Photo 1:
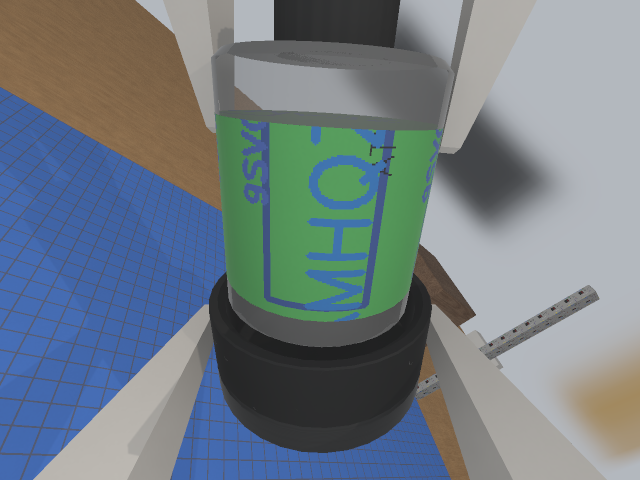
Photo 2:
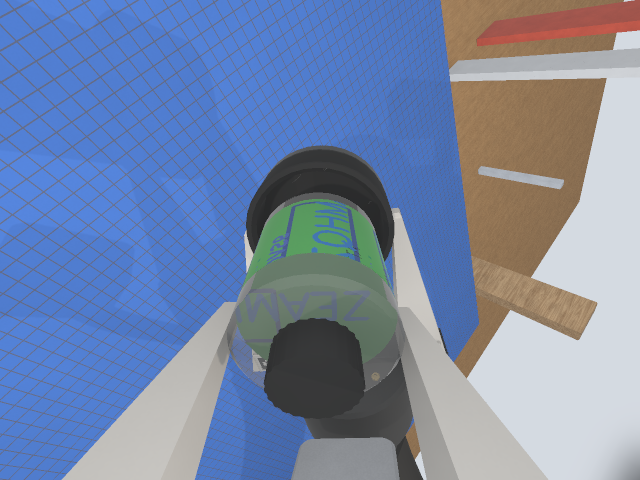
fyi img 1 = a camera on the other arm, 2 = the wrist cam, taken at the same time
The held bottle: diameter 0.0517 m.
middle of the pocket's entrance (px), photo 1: [320, 286]
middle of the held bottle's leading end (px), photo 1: [317, 289]
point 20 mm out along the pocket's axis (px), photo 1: [321, 226]
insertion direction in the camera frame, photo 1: [-0.01, 0.91, 0.41]
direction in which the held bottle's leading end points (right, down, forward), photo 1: [-0.06, 0.91, 0.41]
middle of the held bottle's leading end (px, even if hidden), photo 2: [318, 244]
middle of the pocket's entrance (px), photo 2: [319, 235]
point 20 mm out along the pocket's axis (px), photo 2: [316, 259]
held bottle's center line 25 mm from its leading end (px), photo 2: [317, 277]
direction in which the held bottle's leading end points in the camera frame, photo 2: [0.01, -0.50, 0.87]
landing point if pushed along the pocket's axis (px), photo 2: [319, 243]
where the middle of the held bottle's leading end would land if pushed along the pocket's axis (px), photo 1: [317, 293]

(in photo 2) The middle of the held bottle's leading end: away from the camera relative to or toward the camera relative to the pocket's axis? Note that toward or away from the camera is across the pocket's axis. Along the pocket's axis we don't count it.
away

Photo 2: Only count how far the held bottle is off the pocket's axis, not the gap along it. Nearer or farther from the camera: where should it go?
nearer

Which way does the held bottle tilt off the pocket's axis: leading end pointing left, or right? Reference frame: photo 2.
left

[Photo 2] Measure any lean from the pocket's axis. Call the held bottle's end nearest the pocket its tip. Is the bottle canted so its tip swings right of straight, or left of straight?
Left
